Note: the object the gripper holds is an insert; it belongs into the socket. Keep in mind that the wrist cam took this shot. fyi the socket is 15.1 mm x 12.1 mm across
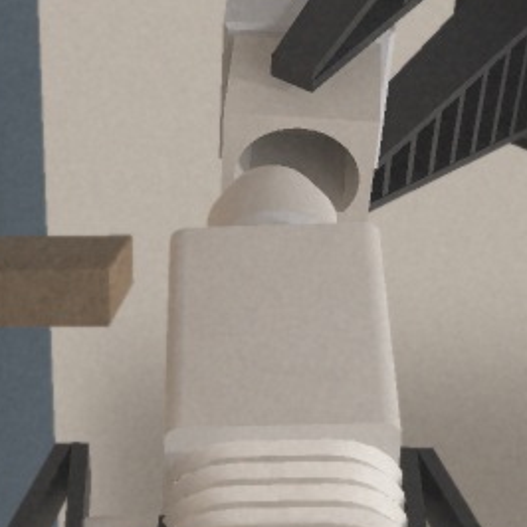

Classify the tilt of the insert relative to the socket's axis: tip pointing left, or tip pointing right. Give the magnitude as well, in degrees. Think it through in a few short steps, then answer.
Tip at (270, 199)
30 mm back along its center line: (278, 404)
If it were straight, that would be at (250, 395)
The difference has a component of 28.2 px right
At about 10.35 px/mm, that's 28.2 / 10.35 = 2.7 mm
Its rear end leans asin(2.7 / 30) = 5° that way, so its tip points left
Final answer: 5° left
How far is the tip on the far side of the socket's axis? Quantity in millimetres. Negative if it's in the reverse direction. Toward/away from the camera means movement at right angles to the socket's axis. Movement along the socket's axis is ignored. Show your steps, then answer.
Tip at (270, 199), socket at (296, 179)
Gap along the axis ≈ 13.5 mm
Pushed straight in, it lands at (277, 126)
Its miss has a component of 51.2 px to the near side
Scale that way ≈ 6.82 px/mm
Offset = 51.2 / 6.82 = 7.5 mm
Final answer: -7.5
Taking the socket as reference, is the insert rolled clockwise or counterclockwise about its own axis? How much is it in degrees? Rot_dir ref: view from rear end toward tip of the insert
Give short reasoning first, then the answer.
Across its tip, its midline runs from (226, 201) to (314, 198)
Matched to the socket, that would run from (226, 199) to (314, 200)
So it's rolled about 3° counterclockwise
Final answer: 3° counterclockwise
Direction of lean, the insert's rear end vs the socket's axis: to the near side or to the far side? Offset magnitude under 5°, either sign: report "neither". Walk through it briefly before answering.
Tip at (270, 199)
30 mm back along its center line: (278, 404)
If it were straight, that would be at (250, 395)
The difference has a component of 6.9 px to the far side
At about 7.04 px/mm, that's 6.9 / 7.04 = 1.0 mm
Its rear end leans asin(1.0 / 30) = 2° that way, so its tip points to the near side
Final answer: neither
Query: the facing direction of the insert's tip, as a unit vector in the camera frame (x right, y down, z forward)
[0.04, -0.76, 0.65]
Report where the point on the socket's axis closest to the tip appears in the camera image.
(290, 252)
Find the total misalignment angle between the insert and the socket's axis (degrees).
6
